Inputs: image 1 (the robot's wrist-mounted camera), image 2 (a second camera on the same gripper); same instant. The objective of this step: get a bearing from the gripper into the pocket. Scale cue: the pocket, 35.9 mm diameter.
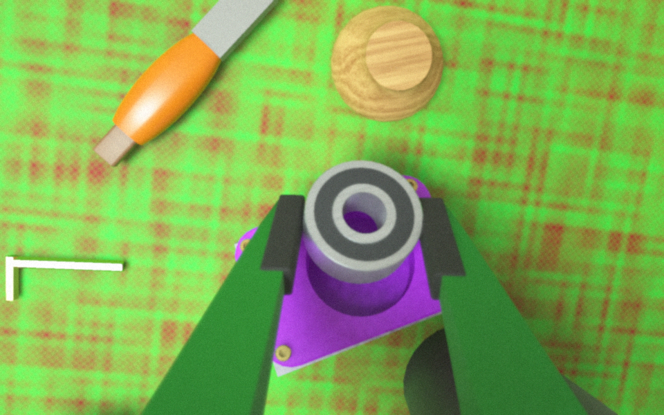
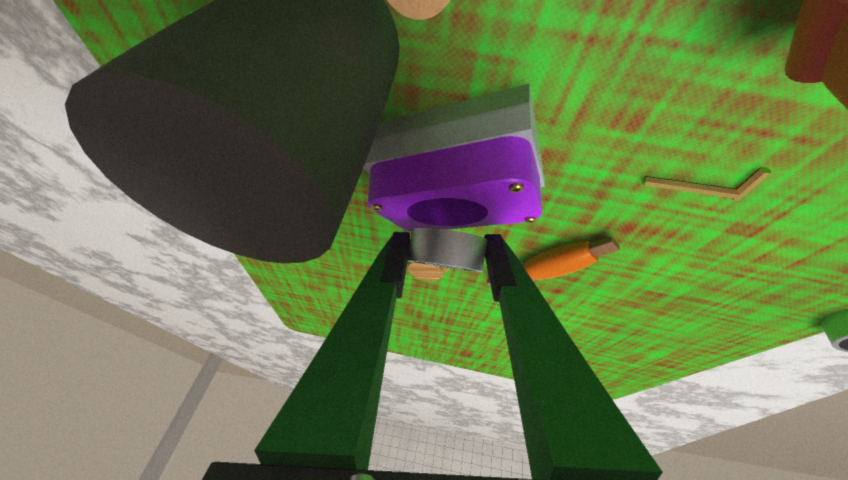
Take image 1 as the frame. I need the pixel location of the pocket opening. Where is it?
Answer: (360, 260)
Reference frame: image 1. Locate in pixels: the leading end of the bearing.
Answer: (357, 230)
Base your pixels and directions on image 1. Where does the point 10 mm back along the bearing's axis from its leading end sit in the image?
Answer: (362, 218)
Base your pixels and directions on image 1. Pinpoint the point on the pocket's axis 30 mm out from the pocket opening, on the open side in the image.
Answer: (363, 245)
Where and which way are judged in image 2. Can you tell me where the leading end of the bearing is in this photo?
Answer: (449, 235)
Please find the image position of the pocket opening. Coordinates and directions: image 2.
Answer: (447, 213)
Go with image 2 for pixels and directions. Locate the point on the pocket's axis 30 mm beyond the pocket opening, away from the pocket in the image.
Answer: (445, 280)
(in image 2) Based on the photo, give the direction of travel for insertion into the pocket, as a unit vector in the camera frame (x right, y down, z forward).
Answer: [0.03, -0.96, 0.27]
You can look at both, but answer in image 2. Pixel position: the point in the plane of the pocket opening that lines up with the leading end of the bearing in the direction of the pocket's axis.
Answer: (449, 220)
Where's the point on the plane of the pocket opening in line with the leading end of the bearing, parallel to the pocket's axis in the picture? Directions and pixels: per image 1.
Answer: (356, 234)
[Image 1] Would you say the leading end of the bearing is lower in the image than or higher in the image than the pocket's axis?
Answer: Higher
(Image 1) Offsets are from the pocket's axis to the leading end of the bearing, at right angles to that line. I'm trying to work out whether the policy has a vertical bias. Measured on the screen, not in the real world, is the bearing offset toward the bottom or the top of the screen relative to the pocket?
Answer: Top
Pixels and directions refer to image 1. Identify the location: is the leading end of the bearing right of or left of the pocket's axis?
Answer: Left
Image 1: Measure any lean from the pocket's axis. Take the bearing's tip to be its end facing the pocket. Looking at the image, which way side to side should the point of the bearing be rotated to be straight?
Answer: Right
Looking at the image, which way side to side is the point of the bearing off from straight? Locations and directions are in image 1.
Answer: Left
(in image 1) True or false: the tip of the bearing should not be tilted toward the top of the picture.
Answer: False
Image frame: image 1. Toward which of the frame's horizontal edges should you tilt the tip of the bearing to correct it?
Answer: Toward the top edge
